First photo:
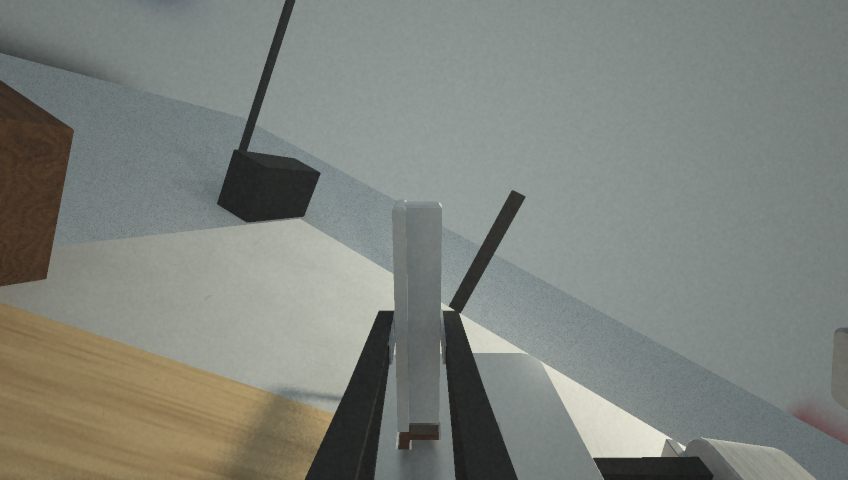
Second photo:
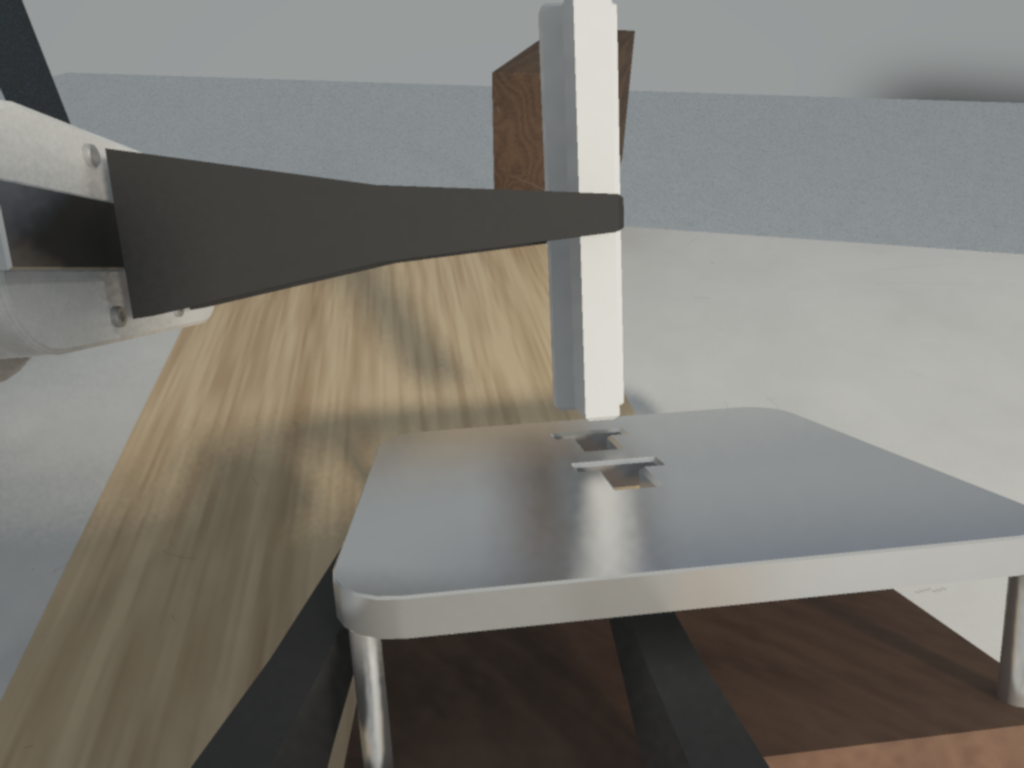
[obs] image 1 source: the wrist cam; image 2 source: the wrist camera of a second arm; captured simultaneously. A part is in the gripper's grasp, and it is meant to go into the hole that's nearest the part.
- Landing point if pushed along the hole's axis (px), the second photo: (594, 439)
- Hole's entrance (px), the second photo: (594, 439)
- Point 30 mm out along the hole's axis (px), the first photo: (418, 380)
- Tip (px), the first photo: (418, 417)

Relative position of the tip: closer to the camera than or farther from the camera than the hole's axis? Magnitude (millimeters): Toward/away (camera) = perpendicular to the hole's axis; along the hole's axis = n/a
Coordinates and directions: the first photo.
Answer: 0.0 mm
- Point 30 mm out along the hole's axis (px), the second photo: (591, 335)
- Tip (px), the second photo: (594, 412)
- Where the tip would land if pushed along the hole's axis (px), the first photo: (419, 430)
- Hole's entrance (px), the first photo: (419, 430)
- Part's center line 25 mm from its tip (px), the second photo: (591, 324)
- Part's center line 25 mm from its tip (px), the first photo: (418, 375)
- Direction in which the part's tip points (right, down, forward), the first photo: [0.00, 0.96, 0.27]
